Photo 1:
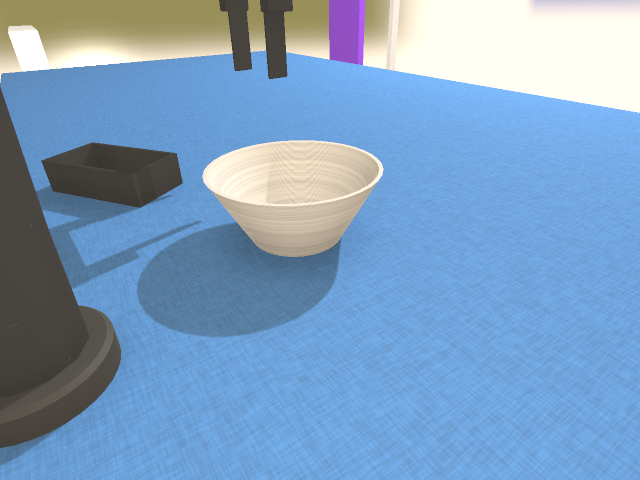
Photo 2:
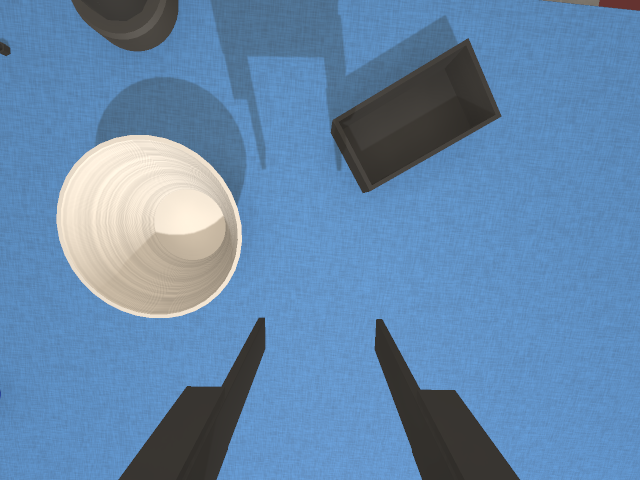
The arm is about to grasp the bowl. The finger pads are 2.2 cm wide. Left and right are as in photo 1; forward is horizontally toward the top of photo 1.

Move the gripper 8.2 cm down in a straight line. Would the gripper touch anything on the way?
No
